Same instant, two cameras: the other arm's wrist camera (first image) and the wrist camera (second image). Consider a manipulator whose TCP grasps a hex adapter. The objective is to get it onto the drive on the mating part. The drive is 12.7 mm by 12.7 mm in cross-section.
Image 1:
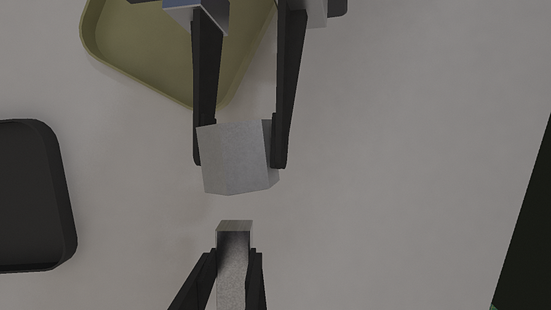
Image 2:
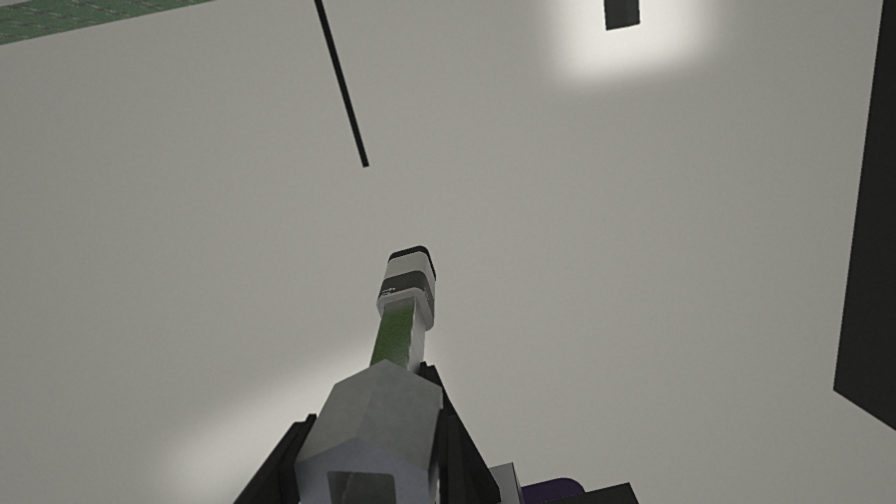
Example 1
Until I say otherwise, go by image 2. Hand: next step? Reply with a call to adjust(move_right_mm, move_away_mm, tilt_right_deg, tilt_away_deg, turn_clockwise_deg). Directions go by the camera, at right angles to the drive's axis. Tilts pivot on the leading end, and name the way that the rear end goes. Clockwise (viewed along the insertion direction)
adjust(0.0, 6.3, 6, -2, -15)
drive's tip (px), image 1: (235, 225)
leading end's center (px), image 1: (243, 186)
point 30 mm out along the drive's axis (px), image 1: (233, 146)
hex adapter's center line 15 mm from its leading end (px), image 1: (238, 149)
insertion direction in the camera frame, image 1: [0.00, 1.00, 0.09]
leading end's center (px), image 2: (390, 410)
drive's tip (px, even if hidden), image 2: (392, 396)
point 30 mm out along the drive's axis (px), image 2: (379, 484)
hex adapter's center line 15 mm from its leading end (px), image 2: (375, 457)
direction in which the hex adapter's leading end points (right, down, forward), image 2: [0.09, -0.36, 0.93]
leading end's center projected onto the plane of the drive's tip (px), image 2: (395, 377)
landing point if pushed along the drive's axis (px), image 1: (243, 220)
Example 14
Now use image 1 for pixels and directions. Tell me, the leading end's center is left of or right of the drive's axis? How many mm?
3.5 mm right
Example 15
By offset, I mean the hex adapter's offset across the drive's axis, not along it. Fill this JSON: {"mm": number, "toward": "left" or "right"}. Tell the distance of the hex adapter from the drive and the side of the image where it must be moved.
{"mm": 3.5, "toward": "left"}
